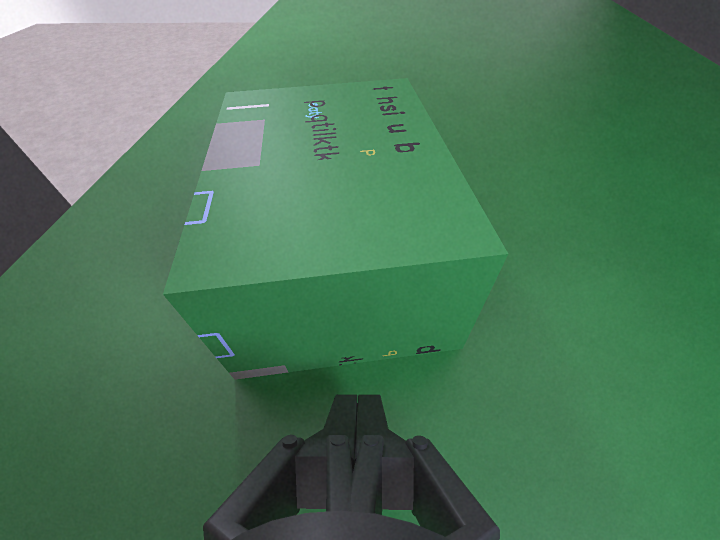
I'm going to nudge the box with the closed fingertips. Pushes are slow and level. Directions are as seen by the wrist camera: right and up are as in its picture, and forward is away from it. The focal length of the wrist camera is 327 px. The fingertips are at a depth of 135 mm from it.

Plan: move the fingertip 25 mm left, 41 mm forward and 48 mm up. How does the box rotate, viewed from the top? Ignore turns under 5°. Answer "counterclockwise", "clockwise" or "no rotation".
clockwise

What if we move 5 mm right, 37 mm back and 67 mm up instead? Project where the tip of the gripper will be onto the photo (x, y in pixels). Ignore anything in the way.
[372, 247]

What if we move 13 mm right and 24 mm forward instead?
[384, 392]

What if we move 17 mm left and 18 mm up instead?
[316, 371]

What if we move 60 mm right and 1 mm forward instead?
[502, 413]
